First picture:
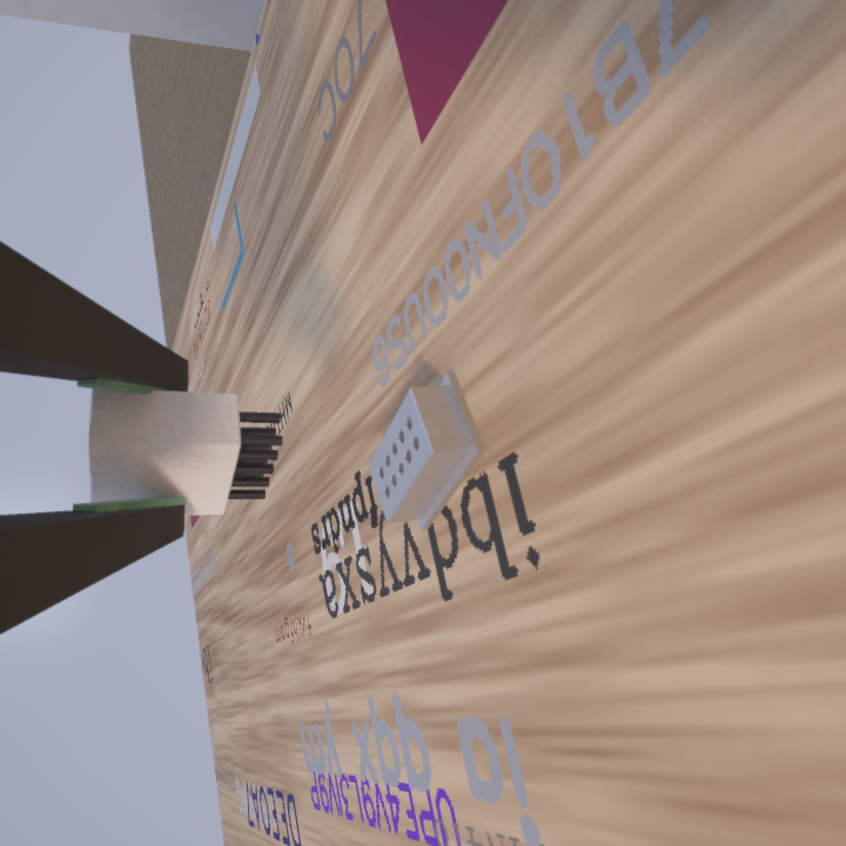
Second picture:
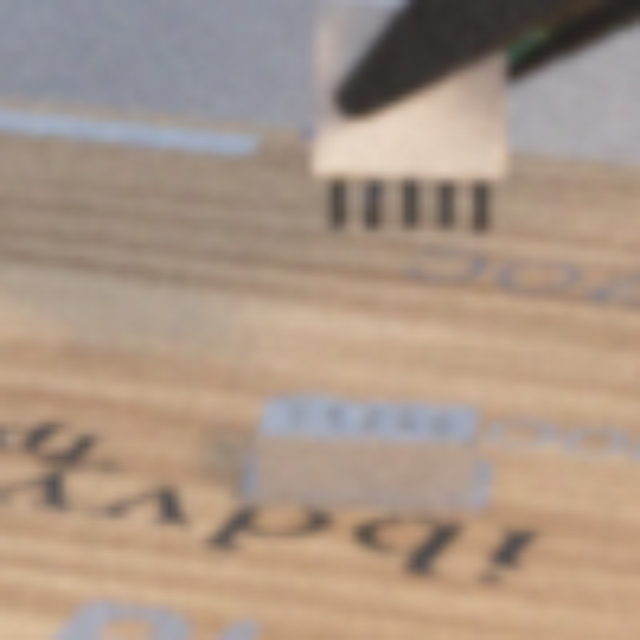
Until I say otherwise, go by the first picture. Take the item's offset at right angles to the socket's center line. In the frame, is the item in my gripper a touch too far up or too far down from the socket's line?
up
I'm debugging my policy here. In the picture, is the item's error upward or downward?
Upward
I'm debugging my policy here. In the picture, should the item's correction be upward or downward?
Downward
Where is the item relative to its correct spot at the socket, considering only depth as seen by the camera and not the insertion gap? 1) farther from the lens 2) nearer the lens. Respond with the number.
2
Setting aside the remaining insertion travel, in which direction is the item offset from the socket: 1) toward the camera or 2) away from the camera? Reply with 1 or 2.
1
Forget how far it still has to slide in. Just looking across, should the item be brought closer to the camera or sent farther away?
farther away
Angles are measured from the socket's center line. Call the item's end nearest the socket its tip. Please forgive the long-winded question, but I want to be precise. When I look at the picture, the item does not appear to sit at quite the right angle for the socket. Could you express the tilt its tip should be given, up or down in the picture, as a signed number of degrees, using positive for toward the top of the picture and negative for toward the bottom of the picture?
+6°
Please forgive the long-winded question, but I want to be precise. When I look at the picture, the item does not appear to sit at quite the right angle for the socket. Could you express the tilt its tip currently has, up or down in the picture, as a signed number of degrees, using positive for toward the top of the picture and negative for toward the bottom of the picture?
-6°
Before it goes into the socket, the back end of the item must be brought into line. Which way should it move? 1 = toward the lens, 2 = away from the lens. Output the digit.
1
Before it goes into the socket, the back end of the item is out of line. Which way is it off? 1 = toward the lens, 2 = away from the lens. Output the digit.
2
